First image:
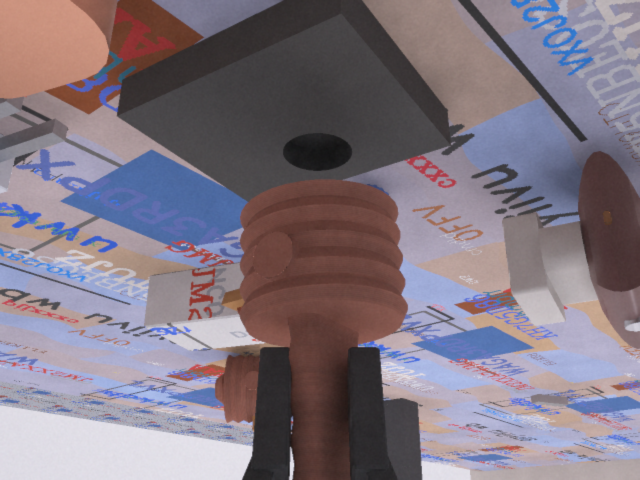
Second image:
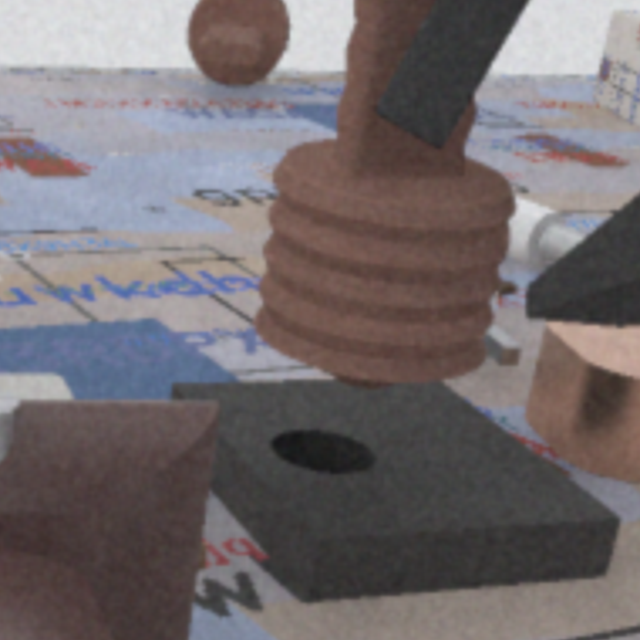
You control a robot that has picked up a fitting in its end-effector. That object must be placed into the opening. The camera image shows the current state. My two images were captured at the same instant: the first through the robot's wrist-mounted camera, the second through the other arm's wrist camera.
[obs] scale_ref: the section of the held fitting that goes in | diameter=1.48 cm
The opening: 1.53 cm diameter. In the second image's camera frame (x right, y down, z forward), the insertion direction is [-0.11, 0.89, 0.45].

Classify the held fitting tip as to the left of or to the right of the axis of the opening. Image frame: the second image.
Right
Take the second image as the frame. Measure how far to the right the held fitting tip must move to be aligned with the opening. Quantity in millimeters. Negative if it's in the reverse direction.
-3.6
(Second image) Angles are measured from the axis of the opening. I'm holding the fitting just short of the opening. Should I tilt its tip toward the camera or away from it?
Toward the camera.
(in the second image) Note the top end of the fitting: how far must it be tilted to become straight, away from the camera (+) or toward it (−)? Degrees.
2.5°
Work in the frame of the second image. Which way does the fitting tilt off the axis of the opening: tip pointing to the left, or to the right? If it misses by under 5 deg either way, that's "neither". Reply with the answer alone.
neither
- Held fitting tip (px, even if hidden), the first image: [318, 193]
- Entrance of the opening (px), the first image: [317, 152]
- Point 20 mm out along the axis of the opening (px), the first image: [317, 234]
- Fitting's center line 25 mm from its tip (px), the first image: [323, 307]
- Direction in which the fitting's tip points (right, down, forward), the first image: [-0.04, -0.91, 0.42]
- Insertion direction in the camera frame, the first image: [0.00, -0.90, 0.43]
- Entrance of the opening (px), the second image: [323, 451]
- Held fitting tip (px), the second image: [362, 375]
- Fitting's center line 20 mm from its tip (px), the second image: [386, 235]
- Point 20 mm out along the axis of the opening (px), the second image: [346, 317]
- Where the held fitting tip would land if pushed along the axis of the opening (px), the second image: [348, 456]
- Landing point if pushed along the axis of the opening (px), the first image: [318, 143]
